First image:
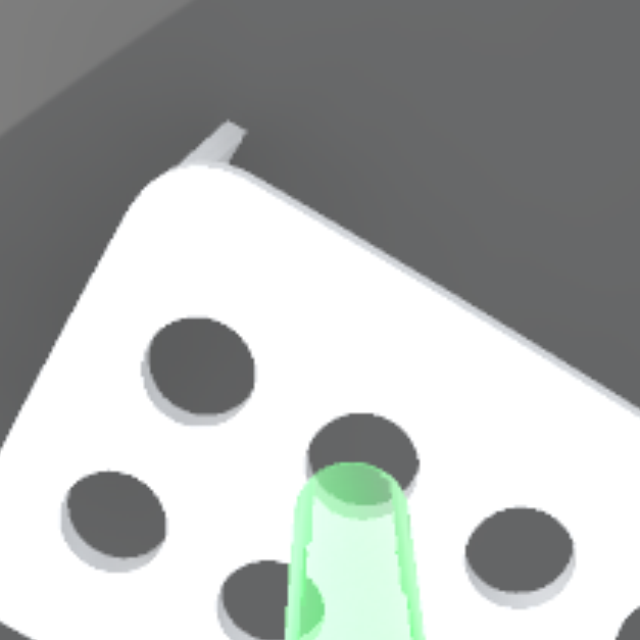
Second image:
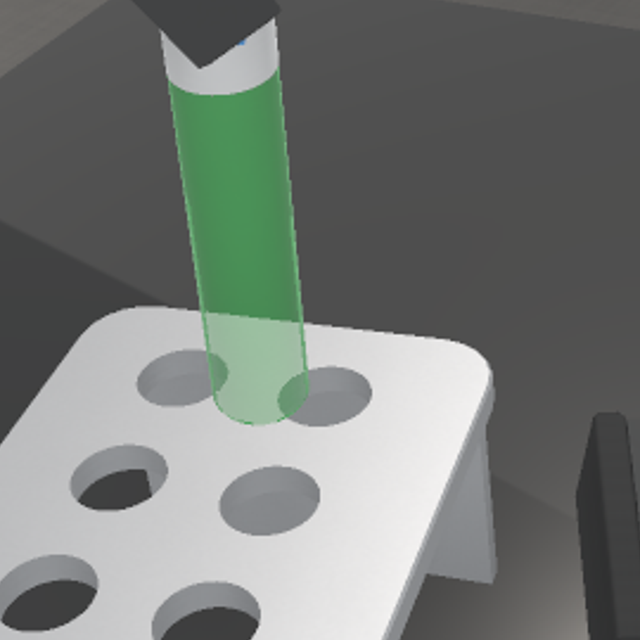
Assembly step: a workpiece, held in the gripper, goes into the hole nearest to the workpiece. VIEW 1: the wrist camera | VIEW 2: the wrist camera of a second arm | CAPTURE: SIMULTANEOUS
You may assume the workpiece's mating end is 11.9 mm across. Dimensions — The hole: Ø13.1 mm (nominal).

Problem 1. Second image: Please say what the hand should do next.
Swing the workpiece's rear end 2° left and 4° to the far side, pivoting on its tip. Shift the workpiece 1.3 mm left. Then slide it straight in.
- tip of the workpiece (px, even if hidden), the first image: (351, 513)
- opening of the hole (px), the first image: (361, 467)
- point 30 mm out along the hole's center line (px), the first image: (343, 578)
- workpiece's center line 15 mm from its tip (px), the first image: (352, 569)
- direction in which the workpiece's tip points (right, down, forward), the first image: [-0.08, -0.41, 0.91]
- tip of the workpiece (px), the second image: (261, 395)
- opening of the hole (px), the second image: (269, 500)
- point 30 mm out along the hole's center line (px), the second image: (236, 311)
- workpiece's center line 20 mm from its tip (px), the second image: (246, 267)
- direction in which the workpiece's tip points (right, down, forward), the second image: [0.06, 0.79, 0.61]
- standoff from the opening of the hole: 16.9 mm
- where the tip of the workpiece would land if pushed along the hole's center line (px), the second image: (279, 497)
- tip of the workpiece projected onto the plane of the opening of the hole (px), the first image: (361, 456)
